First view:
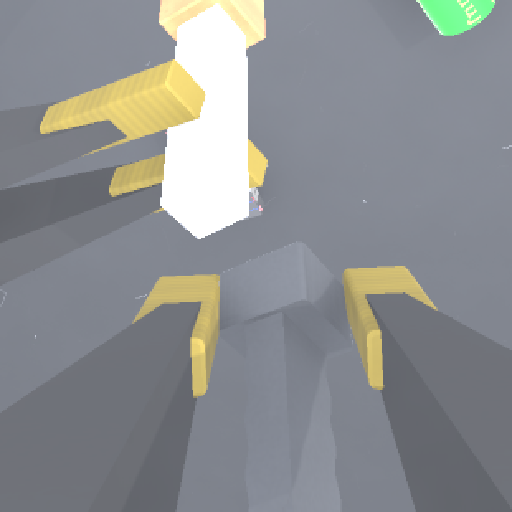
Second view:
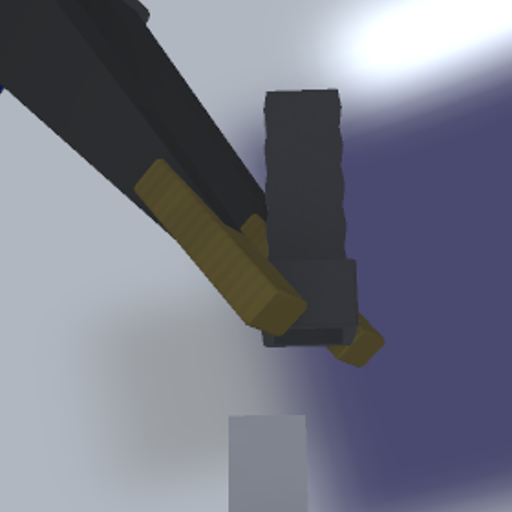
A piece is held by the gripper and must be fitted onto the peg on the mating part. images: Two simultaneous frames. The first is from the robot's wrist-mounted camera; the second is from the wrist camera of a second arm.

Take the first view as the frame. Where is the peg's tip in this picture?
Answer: (205, 210)
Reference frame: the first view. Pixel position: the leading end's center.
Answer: (283, 281)
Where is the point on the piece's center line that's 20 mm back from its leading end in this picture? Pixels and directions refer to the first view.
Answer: (289, 398)
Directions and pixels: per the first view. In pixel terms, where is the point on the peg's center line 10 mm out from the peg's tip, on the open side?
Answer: (203, 256)
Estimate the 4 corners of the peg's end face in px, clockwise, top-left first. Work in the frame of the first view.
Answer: (160, 205), (211, 180), (248, 215), (198, 239)
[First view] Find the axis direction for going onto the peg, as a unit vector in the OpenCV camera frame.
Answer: [-0.01, -0.63, 0.77]
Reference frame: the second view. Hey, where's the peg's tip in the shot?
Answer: (266, 420)
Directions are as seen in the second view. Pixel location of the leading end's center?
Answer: (309, 336)
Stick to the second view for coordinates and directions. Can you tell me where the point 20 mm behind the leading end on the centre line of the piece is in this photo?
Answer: (305, 222)
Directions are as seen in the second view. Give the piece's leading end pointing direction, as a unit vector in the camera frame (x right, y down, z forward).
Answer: [0.01, 0.97, -0.26]
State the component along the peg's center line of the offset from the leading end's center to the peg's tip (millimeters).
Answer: 15.1
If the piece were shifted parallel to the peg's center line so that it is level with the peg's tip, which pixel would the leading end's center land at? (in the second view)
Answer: (311, 428)
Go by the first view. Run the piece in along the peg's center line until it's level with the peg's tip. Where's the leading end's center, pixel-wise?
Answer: (279, 210)
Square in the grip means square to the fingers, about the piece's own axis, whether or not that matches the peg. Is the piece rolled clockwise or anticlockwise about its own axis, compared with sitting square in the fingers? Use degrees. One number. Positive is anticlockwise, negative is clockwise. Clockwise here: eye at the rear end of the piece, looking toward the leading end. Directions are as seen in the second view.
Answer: 28.6
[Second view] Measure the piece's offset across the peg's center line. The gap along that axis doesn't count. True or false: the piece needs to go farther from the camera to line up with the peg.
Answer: False
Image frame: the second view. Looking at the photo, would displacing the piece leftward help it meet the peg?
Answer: Yes
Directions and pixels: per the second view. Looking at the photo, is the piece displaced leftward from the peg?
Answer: No
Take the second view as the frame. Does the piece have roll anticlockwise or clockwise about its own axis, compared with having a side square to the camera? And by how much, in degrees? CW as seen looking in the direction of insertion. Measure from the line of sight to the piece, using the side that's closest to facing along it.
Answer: 1.5° anticlockwise
